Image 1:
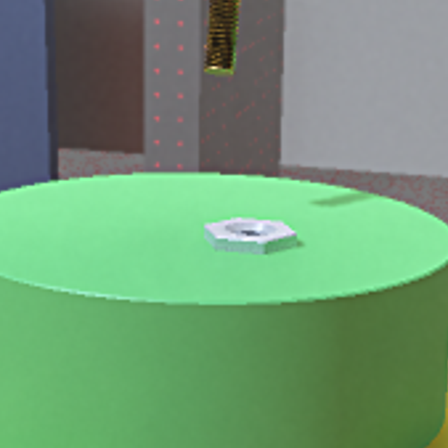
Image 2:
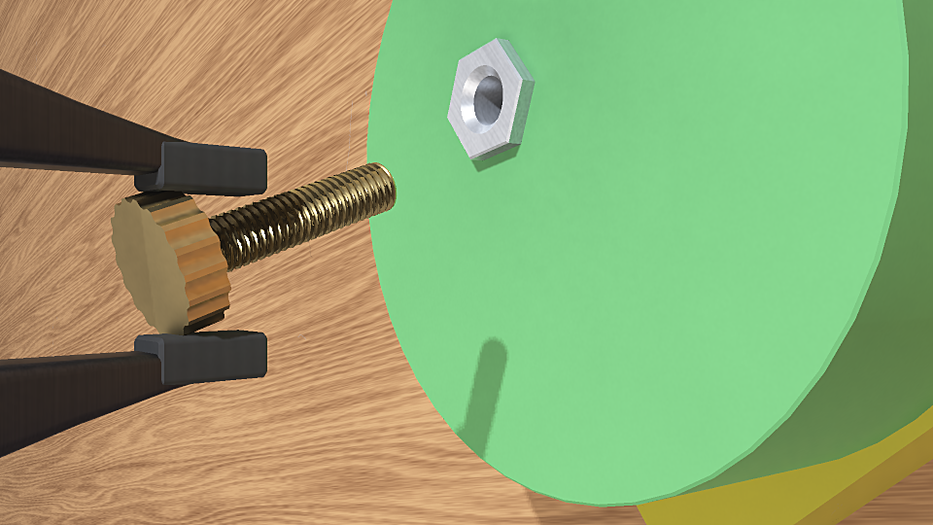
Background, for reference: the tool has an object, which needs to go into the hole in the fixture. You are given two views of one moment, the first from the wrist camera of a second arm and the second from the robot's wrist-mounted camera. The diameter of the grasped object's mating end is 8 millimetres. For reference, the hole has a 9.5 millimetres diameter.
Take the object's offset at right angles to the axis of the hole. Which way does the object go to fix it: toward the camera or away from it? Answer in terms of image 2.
Away from the camera, 21.0 mm.
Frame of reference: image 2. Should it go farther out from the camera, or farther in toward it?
Farther out from the camera, 21.0 mm.
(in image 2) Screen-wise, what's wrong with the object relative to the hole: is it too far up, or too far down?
It's too far down on the screen.
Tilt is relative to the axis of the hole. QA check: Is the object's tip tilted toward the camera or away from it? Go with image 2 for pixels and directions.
The tip is tilted 8° away from the camera.
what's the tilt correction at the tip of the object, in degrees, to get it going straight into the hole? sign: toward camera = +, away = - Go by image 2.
+8°
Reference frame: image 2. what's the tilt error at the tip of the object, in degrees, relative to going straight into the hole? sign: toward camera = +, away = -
-8°
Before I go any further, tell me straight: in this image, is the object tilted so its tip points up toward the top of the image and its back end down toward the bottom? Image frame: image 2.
Yes
